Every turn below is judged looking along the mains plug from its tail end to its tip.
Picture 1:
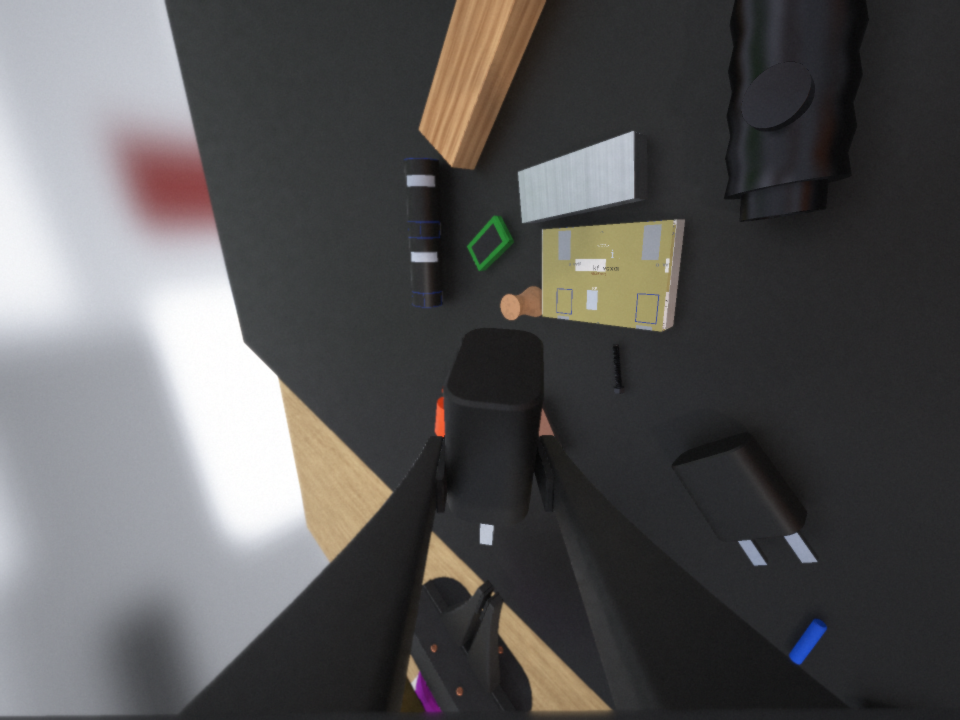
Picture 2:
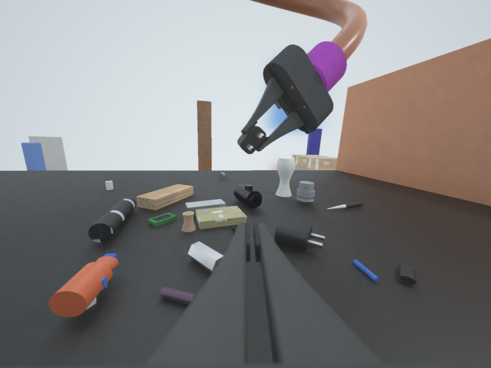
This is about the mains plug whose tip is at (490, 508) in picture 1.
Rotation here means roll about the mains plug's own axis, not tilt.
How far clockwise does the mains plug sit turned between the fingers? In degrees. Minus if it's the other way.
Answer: +8.5
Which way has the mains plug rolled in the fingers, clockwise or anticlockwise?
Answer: clockwise
